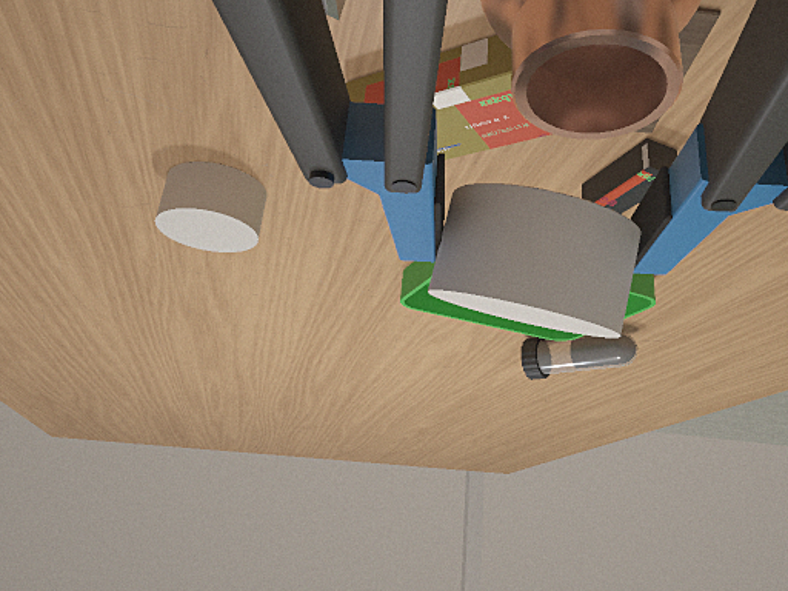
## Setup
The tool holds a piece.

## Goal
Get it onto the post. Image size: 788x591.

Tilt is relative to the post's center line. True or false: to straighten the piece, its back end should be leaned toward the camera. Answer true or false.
true
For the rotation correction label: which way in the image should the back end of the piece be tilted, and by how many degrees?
Right, 13°
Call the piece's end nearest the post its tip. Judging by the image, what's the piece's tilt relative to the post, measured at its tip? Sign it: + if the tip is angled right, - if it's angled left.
13°
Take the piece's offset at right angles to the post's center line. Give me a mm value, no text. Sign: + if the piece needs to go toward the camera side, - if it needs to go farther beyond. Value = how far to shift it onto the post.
7.6
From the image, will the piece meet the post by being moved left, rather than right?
No
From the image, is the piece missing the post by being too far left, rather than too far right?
Yes
